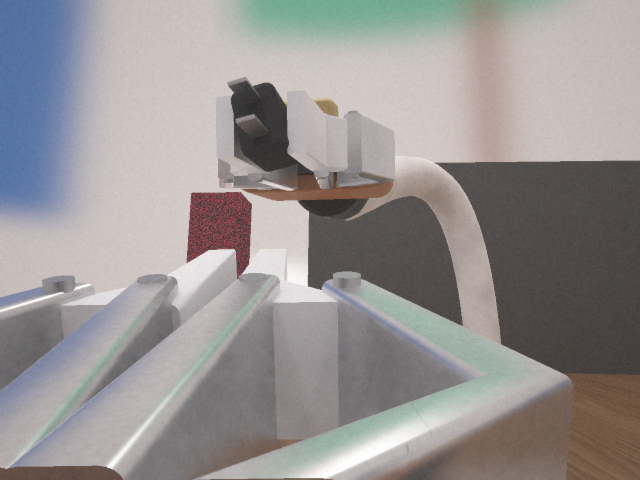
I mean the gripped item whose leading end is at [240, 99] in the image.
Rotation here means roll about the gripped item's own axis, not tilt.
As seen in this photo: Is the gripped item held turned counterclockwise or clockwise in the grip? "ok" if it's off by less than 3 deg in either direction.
Counterclockwise
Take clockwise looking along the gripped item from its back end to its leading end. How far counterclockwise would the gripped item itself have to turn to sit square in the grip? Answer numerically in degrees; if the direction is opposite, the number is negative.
13.0
